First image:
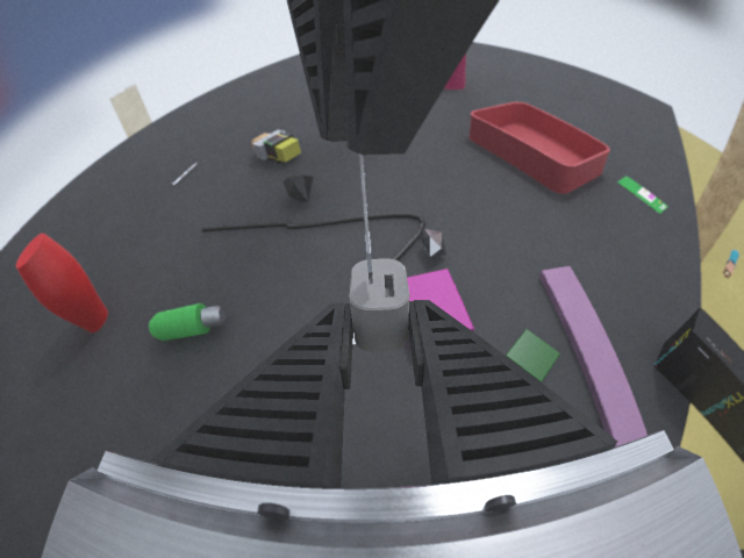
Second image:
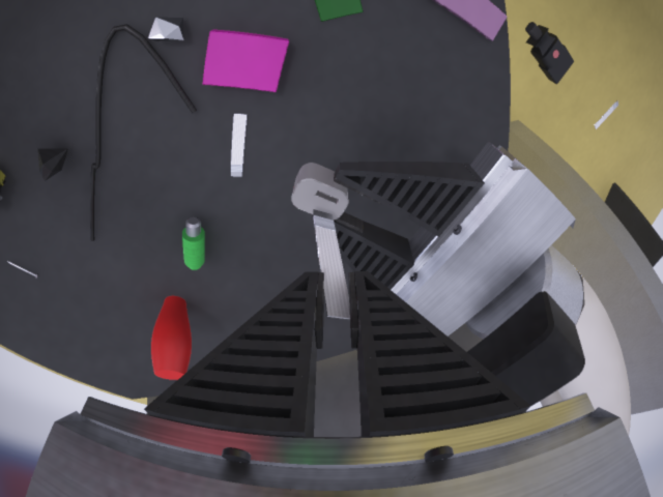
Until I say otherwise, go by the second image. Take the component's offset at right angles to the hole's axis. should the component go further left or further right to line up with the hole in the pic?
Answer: further right
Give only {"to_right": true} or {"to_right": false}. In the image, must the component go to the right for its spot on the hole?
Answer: {"to_right": true}
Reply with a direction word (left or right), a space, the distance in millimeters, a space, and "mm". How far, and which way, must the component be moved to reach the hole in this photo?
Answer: right 1.7 mm
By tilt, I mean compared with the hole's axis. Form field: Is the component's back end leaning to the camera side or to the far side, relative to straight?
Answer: The back end leans 4.0° to the far side.
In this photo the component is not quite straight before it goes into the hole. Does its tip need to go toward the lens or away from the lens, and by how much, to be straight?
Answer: Away from the lens, 4.0°
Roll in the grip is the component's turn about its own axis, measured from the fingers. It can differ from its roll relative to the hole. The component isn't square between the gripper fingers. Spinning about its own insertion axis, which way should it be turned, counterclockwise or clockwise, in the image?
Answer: counterclockwise
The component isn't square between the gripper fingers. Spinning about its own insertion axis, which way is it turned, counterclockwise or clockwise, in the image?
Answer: clockwise
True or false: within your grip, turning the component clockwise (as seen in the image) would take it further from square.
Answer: True
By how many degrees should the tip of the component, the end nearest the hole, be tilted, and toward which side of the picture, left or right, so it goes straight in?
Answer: 7.7° to the right
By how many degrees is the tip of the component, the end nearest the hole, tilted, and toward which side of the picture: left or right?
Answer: 7.7° to the left
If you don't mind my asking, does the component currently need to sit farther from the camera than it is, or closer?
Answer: closer
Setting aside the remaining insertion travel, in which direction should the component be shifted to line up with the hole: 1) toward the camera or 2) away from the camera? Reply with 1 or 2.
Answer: 1
